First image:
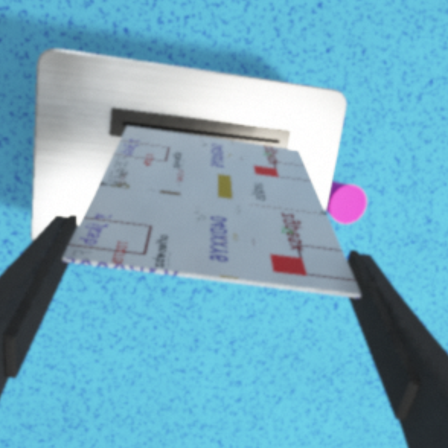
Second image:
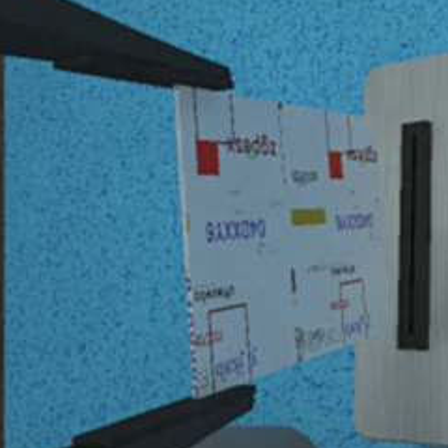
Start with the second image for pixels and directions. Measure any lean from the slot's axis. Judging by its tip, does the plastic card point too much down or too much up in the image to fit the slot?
up

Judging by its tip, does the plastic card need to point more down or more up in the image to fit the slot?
down

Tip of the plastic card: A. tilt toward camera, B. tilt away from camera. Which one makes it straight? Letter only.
A

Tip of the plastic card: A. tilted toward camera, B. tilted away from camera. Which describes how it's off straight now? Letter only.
B

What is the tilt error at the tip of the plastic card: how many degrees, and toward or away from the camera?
14° away from the camera
